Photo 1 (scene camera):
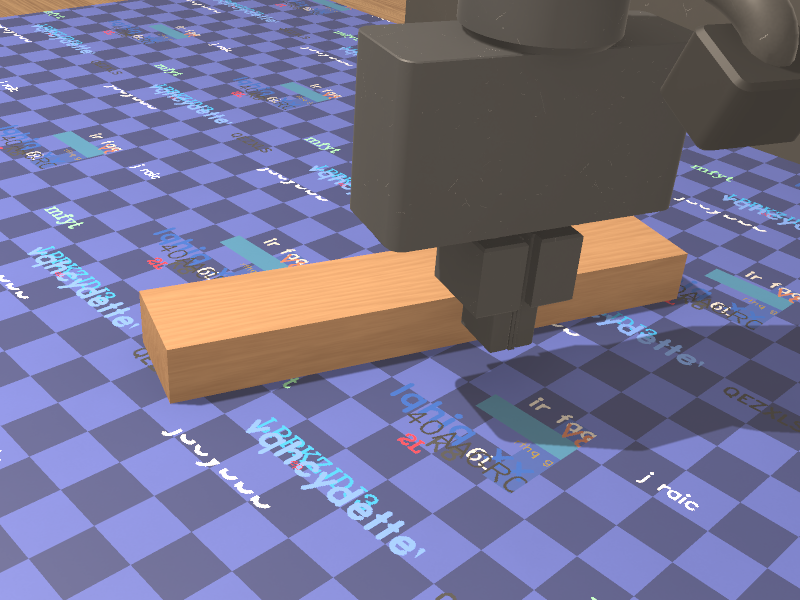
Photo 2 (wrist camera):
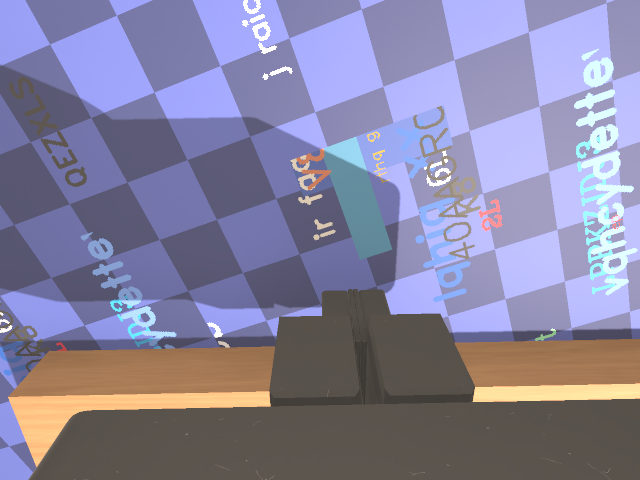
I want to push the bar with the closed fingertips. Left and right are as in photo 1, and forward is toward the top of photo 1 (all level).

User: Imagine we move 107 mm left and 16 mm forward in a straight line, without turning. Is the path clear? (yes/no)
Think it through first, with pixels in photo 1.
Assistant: Path of the gripper's tip: (495, 334) to (224, 296)
Height above the table: 19 mm to 19 mm
After 22 mm, a finger hits the bar at (427, 301).
Answer: no
